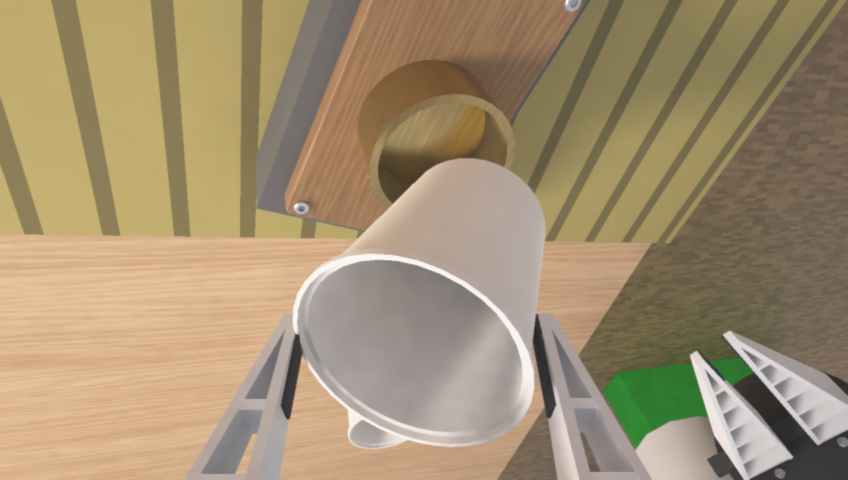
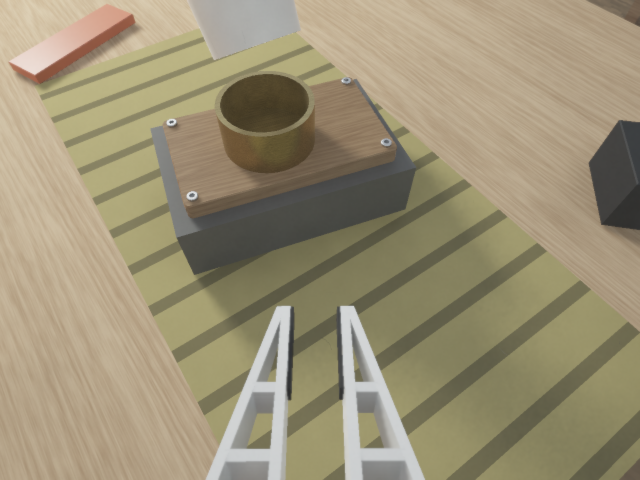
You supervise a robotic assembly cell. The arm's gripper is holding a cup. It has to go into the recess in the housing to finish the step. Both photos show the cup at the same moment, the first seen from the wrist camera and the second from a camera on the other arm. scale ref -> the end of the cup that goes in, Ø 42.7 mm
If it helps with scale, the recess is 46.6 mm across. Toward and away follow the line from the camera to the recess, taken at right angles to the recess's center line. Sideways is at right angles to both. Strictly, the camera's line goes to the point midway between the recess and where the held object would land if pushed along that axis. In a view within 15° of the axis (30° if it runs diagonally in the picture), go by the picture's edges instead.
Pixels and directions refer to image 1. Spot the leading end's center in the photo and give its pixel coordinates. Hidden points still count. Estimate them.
(473, 224)
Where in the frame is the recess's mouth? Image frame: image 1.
(443, 164)
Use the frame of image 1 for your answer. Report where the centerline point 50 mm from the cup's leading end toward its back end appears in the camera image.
(418, 335)
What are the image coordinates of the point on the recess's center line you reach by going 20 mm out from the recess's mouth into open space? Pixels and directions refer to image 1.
(461, 199)
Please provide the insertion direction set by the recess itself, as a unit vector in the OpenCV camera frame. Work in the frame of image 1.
[-0.25, -0.66, 0.71]
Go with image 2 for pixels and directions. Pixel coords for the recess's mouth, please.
(264, 101)
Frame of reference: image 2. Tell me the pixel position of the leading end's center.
(257, 45)
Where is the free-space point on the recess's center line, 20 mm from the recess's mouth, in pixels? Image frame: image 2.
(260, 68)
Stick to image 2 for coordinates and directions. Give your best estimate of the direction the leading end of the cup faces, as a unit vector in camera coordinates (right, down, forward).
[0.30, 0.86, 0.41]
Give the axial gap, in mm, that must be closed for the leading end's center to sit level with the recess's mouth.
32.2 mm
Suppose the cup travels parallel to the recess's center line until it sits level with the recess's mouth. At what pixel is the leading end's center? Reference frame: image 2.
(264, 101)
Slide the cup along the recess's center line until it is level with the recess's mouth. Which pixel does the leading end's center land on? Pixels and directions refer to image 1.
(443, 164)
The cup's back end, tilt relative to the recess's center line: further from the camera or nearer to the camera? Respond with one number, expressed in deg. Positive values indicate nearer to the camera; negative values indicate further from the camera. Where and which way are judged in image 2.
-32
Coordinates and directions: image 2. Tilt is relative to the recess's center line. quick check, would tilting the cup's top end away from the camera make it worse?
yes
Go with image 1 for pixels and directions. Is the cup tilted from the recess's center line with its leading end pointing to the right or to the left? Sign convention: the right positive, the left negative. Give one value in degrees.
26
